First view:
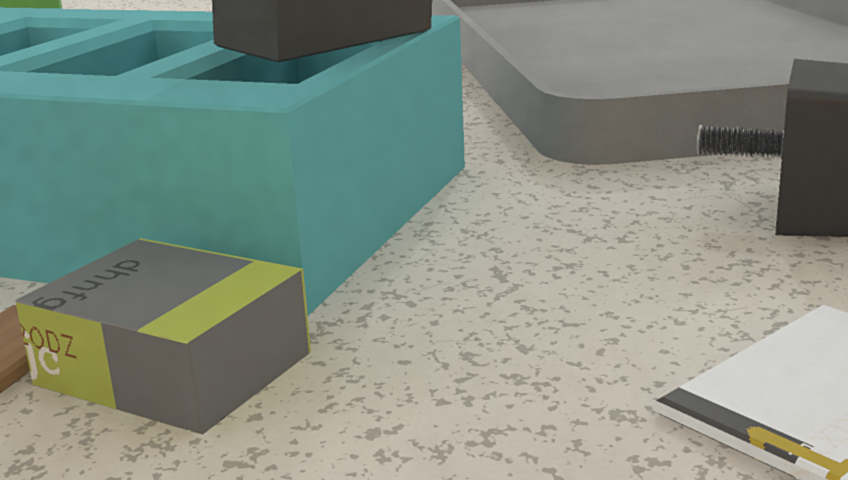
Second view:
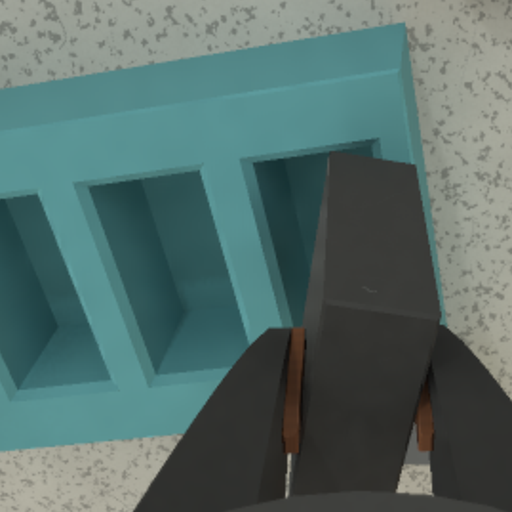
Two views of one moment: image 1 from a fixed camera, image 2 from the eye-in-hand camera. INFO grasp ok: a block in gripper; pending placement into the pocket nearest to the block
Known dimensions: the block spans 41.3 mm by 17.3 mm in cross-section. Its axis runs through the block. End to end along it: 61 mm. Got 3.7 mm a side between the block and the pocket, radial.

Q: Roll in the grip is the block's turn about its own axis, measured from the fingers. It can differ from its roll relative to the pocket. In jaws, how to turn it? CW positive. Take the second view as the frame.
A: -11°
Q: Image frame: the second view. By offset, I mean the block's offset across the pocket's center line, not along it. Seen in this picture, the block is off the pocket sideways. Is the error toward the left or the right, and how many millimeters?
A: Toward the right, 4 mm
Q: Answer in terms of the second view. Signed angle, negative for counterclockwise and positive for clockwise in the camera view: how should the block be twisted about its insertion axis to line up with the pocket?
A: -20°
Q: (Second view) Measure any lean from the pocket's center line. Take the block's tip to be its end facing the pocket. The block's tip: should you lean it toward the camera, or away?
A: toward
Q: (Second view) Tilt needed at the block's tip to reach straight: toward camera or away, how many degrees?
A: Toward, 2°
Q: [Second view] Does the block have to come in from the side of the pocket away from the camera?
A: No
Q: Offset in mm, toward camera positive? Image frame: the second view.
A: 5 mm
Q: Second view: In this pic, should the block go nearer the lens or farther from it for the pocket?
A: Farther
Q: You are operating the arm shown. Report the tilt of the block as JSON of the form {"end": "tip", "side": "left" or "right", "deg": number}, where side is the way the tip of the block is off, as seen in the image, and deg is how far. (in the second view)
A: {"end": "tip", "side": "left", "deg": 4}
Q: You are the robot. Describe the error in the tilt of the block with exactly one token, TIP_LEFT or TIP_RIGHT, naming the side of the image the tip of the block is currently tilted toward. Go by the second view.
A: TIP_LEFT
